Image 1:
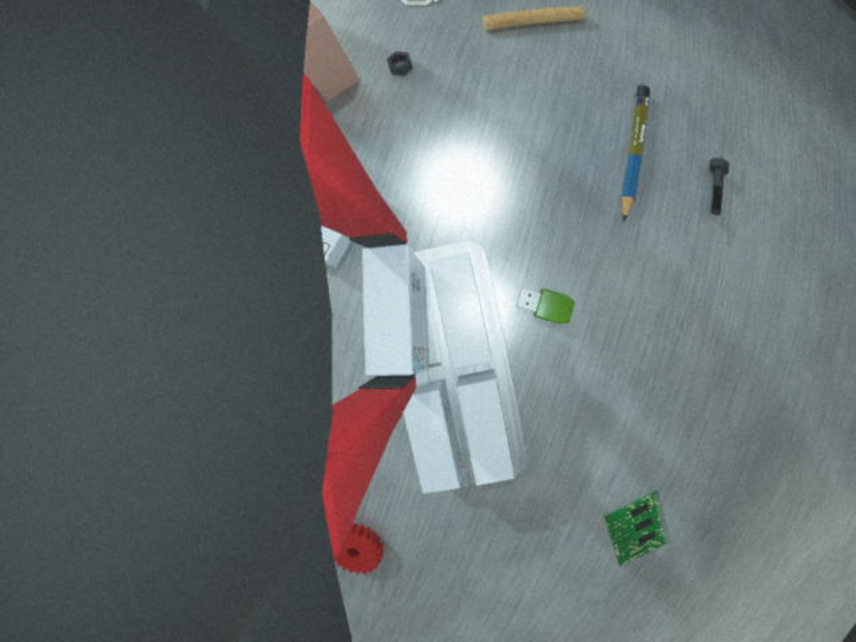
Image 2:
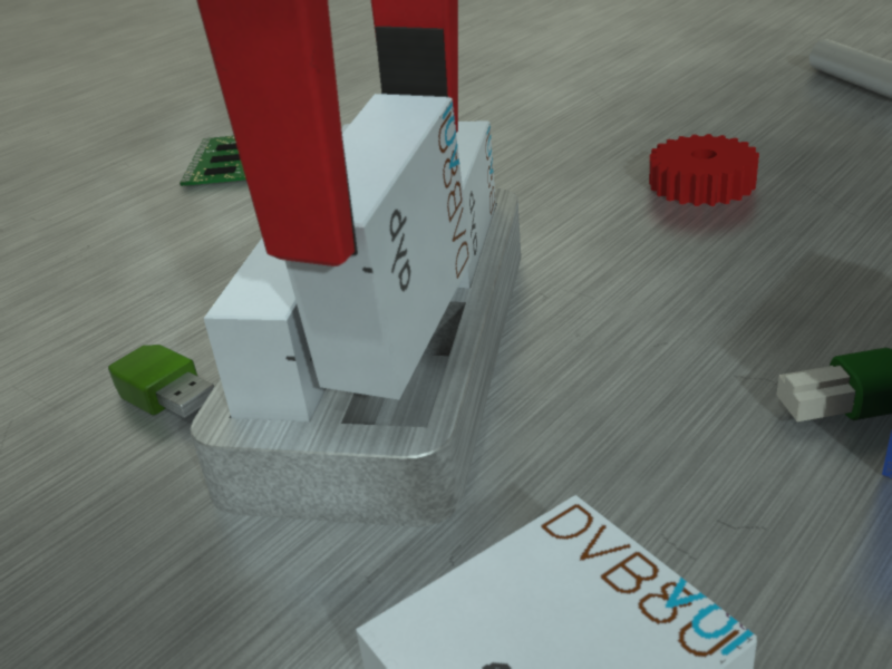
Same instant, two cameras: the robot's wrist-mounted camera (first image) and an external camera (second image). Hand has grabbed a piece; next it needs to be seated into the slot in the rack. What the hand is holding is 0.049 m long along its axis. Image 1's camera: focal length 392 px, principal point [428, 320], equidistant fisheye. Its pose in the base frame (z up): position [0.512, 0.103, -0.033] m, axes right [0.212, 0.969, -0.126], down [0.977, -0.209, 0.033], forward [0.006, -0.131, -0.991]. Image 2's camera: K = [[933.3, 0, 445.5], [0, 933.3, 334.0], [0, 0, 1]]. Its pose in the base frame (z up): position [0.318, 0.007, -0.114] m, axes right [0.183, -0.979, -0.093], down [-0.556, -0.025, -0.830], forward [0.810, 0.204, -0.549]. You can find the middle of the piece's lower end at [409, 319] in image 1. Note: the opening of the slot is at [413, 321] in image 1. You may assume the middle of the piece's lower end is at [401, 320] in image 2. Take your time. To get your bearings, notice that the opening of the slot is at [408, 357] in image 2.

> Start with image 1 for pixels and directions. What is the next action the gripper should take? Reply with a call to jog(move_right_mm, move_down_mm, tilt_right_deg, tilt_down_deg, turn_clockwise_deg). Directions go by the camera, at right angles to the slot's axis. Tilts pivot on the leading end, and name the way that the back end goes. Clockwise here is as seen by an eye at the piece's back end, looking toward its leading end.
jog(0.1, 1.4, 1, 7, -9)
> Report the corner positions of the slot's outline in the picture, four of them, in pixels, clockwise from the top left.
[385, 277], [420, 269], [441, 365], [405, 372]
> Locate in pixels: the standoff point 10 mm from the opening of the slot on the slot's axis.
[410, 321]
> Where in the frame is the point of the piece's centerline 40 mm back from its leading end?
[391, 311]
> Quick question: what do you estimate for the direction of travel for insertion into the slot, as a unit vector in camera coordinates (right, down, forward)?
[0.13, -0.03, 0.99]
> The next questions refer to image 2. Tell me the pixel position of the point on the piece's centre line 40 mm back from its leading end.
[375, 185]
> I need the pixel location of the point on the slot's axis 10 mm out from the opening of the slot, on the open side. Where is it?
[404, 325]
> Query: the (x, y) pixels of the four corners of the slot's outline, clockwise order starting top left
[394, 300], [466, 302], [427, 427], [340, 423]
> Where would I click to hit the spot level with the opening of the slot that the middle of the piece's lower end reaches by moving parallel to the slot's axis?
[406, 360]
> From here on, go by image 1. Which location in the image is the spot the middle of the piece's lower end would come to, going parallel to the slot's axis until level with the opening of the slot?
[413, 318]
